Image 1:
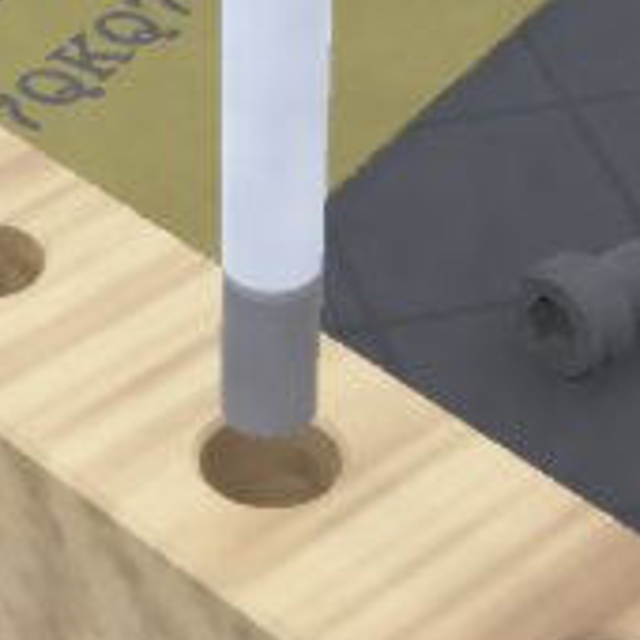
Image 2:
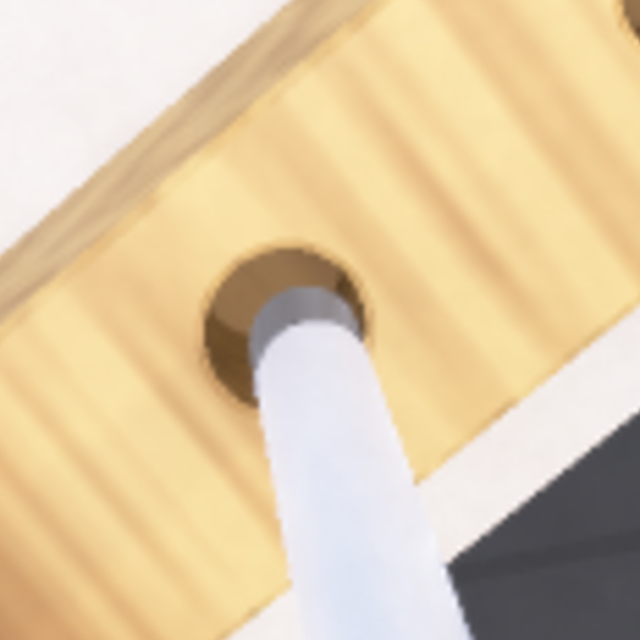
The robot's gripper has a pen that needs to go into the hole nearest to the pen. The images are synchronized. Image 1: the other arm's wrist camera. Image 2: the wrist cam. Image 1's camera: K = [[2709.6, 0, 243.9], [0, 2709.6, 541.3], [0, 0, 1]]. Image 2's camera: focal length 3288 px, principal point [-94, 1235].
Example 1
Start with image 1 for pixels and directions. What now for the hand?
It's lined up and straight, so slide it straight in.
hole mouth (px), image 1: [270, 454]
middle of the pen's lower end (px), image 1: [268, 416]
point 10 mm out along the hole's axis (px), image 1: [272, 350]
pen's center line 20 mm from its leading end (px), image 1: [273, 197]
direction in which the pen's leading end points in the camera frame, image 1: [-0.01, 0.73, 0.68]
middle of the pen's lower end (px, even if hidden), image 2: [303, 339]
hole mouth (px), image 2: [285, 332]
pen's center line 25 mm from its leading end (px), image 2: [323, 414]
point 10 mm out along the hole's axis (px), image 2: [292, 360]
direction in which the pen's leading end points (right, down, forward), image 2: [0.06, -0.42, 0.90]
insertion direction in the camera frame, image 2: [0.06, -0.42, 0.90]
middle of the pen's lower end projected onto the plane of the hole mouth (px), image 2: [301, 331]
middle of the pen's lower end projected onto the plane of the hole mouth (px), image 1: [268, 445]
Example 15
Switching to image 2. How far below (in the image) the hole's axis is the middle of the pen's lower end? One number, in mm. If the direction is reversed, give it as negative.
-0.1
